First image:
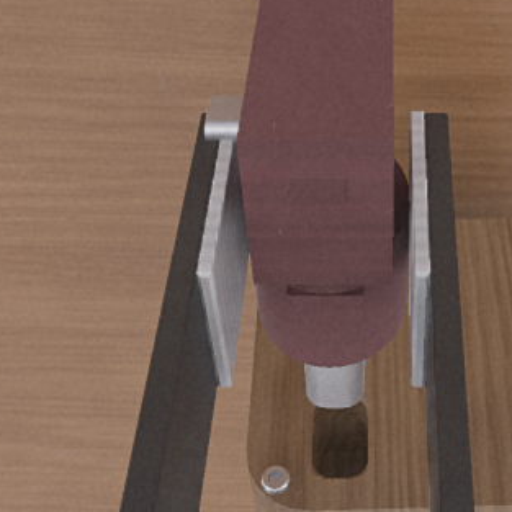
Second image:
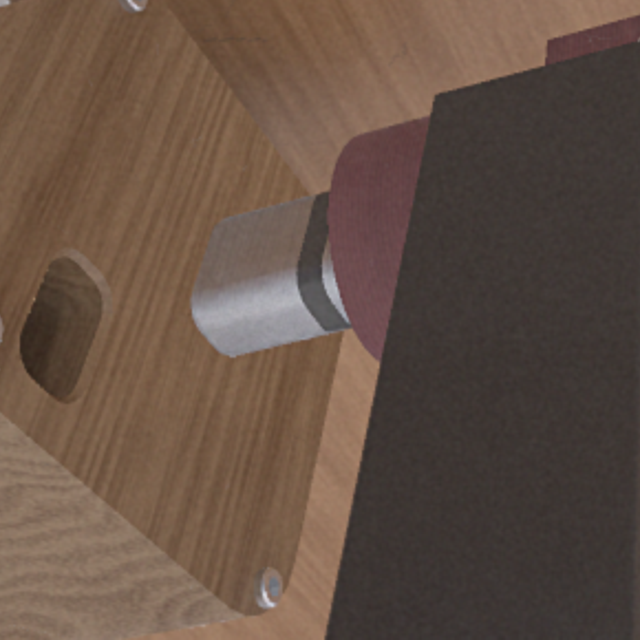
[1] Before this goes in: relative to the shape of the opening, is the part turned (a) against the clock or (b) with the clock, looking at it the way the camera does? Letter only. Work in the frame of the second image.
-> b
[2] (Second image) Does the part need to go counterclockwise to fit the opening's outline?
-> Yes
